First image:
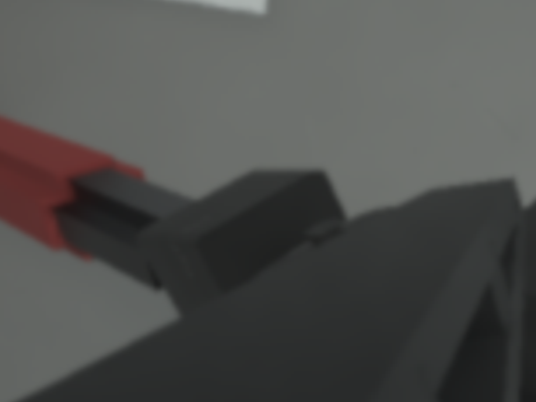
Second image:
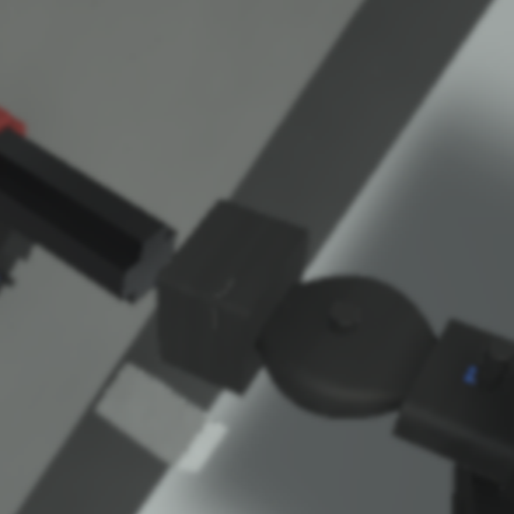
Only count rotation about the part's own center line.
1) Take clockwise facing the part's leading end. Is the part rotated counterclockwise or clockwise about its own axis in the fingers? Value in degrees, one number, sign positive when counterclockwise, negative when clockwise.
0
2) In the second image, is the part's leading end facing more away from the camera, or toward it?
Away
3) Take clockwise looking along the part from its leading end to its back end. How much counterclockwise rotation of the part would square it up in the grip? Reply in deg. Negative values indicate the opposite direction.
0
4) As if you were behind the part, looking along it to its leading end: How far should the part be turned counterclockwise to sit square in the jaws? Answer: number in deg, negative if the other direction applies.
0
